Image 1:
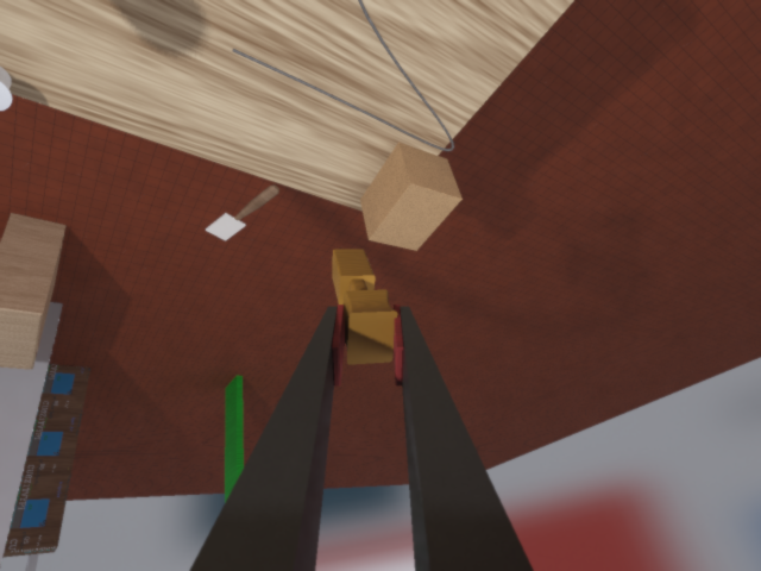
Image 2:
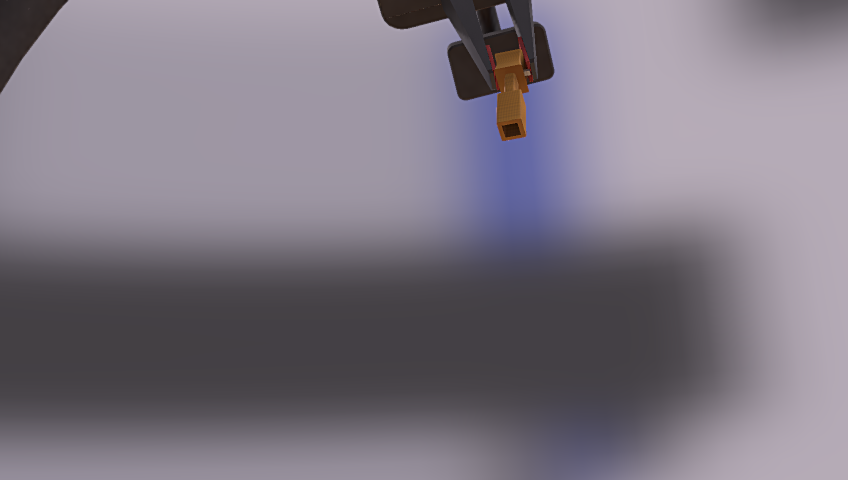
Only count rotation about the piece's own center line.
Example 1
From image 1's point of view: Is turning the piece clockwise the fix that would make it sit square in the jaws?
no

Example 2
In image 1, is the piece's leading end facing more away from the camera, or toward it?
away
